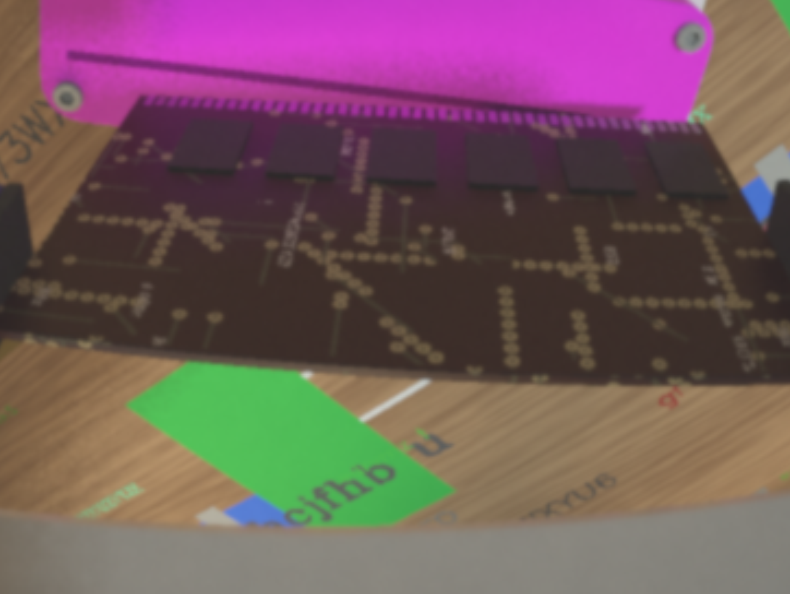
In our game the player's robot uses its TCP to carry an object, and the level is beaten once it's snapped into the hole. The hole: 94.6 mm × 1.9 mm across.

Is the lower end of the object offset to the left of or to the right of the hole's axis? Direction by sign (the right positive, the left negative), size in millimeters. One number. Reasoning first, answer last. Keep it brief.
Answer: Leading end at (423, 111), hole at (333, 86)
Gap along the axis ≈ 11.3 mm
Pushed straight in, it lands at (417, 81)
Its miss has a component of 83.9 px to the right
Scale that way ≈ 5.77 px/mm
Offset = 83.9 / 5.77 = 14.5 mm
Answer: 14.5

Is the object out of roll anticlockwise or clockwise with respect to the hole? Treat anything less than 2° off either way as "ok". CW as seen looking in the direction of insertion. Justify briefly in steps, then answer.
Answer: Across its leading end, its midline runs from (154, 98) to (688, 125)
Matched to the hole, that would run from (154, 67) to (680, 156)
So it's rolled about 7° anticlockwise
Answer: anticlockwise

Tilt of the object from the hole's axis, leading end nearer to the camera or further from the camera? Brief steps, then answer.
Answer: Leading end at (423, 111)
50 mm back along its center line: (419, 306)
If it were straight, that would be at (460, 315)
The difference has a component of 12.0 px nearer to the camera
At about 6.63 px/mm, that's 12.0 / 6.63 = 1.8 mm
Its back end leans asin(1.8 / 50) = 2° that way, so its leading end points further from the camera
Answer: further

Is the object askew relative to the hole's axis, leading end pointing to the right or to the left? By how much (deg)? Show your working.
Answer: Leading end at (423, 111)
50 mm back along its center line: (419, 306)
If it were straight, that would be at (460, 315)
The difference has a component of 40.4 px to the left
At about 8.82 px/mm, that's 40.4 / 8.82 = 4.6 mm
Its back end leans asin(4.6 / 50) = 5° that way, so its leading end points to the right
Answer: right, 5°
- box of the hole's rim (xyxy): [77, 51, 582, 122]
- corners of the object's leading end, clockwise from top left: (154, 94), (689, 121), (687, 130), (155, 103)
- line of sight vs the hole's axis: 26°
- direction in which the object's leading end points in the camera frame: [0.11, -0.45, 0.88]
